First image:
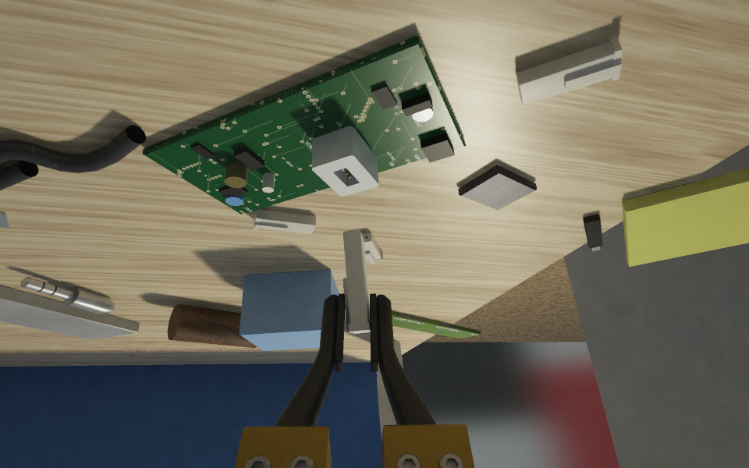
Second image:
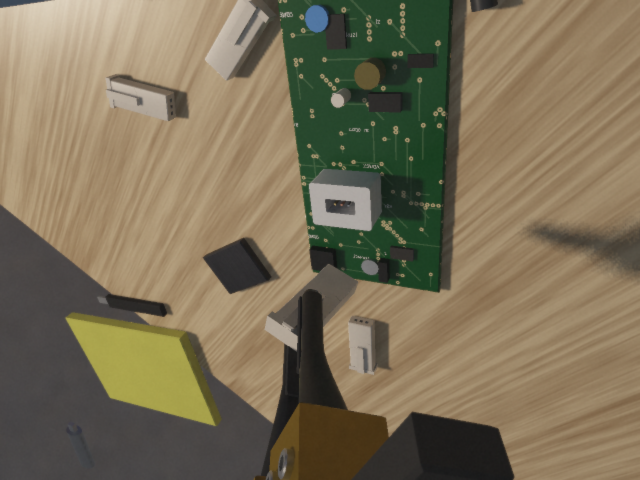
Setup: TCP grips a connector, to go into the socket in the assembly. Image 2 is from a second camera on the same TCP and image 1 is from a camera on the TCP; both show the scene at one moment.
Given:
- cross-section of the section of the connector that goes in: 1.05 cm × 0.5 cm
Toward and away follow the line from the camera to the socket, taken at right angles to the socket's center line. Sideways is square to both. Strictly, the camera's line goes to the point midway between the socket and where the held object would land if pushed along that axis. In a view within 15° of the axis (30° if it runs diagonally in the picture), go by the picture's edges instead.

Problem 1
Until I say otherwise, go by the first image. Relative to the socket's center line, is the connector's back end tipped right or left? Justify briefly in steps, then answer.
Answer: Tip at x=353, y=235
20 mm back along its center line: x=359, y=302
If it were straight, that would be at x=356, y=300
The difference has a component of 3.2 px right
At about 3.58 px/mm, that's 3.2 / 3.58 = 0.9 mm
Its back end leans asin(0.9 / 20) = 3° that way, so its tip points left
So: right

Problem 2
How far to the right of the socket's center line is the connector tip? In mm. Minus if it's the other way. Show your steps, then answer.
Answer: Tip at x=353, y=235, socket at x=346, y=177
Gap along the axis ≈ 28.8 mm
Pushed straight in, it lands at x=350, y=155
Its miss has a component of 4.7 px right
Scale that way ≈ 2.96 px/mm
Offset = 4.7 / 2.96 = 1.6 mm
So: 1.6

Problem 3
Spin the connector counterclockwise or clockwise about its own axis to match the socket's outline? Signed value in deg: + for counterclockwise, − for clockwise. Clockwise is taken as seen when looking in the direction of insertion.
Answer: 19

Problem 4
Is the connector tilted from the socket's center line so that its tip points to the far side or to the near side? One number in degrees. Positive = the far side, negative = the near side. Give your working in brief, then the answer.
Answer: Tip at x=353, y=235
20 mm back along its center line: x=359, y=302
If it were straight, that would be at x=356, y=300
The difference has a component of 3.5 px to the far side
At about 1.05 px/mm, that's 3.5 / 1.05 = 3.3 mm
Its back end leans asin(3.3 / 20) = 9° that way, so its tip points to the near side
So: -9

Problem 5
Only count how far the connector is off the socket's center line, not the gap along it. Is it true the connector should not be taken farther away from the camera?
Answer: No

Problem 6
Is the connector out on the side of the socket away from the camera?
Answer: No

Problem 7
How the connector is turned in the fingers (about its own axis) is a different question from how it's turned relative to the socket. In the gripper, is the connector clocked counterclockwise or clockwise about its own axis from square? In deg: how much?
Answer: counterclockwise, 6°
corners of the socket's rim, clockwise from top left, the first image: x=332, y=172, x=346, y=167, x=360, y=182, x=347, y=186
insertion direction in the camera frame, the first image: [-0.05, -0.90, 0.43]
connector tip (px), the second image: x=341, y=277
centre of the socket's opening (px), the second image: x=340, y=207
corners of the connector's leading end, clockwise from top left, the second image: x=328, y=262, x=359, y=281, x=354, y=293, x=325, y=274
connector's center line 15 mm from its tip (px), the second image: x=313, y=306
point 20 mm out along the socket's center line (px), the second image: x=317, y=236
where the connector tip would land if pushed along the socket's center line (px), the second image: x=371, y=229
